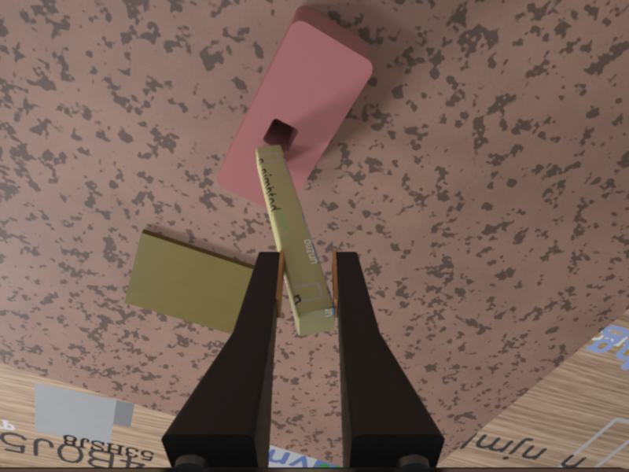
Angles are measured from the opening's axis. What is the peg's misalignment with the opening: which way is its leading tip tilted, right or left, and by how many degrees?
Left, 15 degrees

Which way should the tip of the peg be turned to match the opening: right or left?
Right

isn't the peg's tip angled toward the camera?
yes

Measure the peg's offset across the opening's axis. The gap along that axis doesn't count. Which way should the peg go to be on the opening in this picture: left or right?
right

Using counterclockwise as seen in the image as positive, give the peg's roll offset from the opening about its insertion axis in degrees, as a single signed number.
29

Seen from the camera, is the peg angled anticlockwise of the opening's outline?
Yes

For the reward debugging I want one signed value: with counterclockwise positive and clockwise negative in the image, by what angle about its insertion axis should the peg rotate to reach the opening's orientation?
-29°

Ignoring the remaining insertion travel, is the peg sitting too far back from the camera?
Yes.
